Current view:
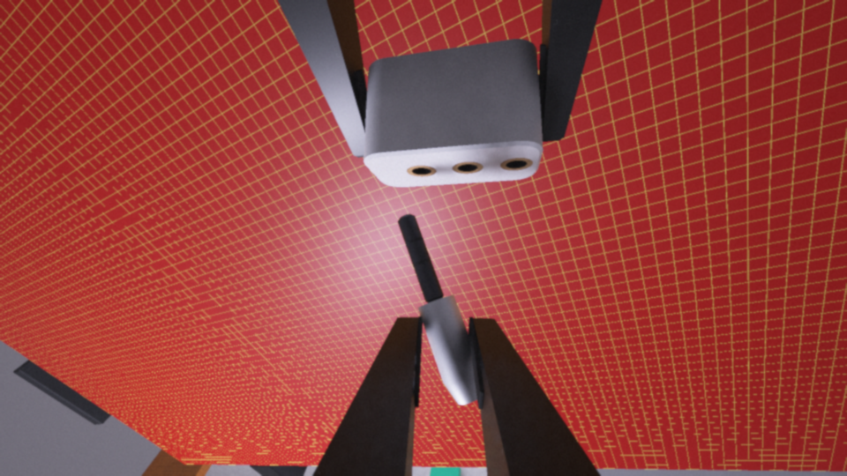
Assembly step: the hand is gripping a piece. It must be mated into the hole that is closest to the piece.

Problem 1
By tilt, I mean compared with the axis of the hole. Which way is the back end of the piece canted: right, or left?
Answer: It's canted right.

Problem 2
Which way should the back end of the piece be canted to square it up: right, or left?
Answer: It should be canted left.

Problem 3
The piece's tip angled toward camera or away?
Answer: away

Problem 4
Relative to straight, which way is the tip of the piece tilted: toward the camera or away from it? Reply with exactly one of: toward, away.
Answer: away

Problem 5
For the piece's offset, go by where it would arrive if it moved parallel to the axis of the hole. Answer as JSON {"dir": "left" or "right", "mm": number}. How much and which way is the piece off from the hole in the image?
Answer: {"dir": "left", "mm": 5.2}
